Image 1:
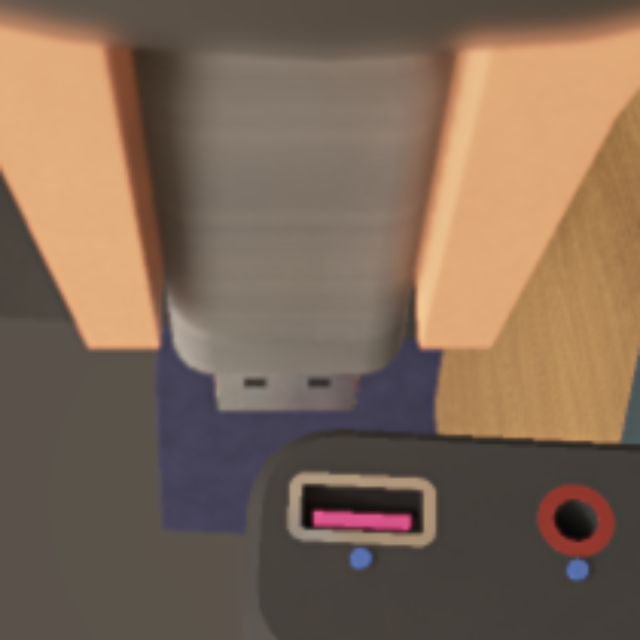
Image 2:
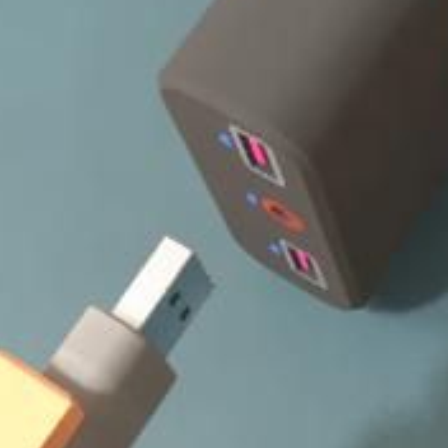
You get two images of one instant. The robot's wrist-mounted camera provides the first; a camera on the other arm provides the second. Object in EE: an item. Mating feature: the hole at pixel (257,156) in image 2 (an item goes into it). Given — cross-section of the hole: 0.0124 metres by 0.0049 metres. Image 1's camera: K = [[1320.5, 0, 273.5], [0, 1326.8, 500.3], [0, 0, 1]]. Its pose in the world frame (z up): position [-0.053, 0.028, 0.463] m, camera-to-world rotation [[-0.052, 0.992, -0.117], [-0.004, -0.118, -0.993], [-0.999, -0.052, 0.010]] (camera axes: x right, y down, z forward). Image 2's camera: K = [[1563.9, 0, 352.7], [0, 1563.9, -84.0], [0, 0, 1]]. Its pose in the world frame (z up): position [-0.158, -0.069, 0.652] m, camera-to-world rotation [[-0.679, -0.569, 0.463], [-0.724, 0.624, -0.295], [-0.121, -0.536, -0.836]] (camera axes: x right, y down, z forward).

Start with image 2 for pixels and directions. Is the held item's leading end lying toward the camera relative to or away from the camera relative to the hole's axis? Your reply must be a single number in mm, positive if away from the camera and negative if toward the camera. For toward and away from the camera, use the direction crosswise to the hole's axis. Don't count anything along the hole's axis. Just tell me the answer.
-9.0
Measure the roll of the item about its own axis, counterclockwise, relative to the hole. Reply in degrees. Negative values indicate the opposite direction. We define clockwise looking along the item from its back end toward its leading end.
+3
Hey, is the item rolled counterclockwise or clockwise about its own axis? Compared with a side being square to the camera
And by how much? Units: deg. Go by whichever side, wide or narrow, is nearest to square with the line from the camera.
Counterclockwise, 25°
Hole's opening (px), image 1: [362, 509]
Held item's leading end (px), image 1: [286, 388]
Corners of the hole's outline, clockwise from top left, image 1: [301, 483], [424, 489], [423, 535], [299, 528]
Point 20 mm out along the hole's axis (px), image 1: [378, 426]
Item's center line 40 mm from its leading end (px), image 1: [292, 93]
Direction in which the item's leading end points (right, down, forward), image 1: [0.00, 0.36, 0.93]
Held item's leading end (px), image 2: [191, 260]
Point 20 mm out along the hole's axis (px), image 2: [173, 277]
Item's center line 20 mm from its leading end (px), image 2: [97, 395]
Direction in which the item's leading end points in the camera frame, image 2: [0.54, -0.74, 0.41]
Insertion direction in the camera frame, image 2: [0.53, -0.74, 0.40]
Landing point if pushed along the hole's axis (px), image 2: [271, 145]
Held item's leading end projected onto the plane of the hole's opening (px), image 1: [283, 468]
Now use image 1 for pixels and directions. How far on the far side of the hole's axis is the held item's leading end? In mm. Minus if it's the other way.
+3.4
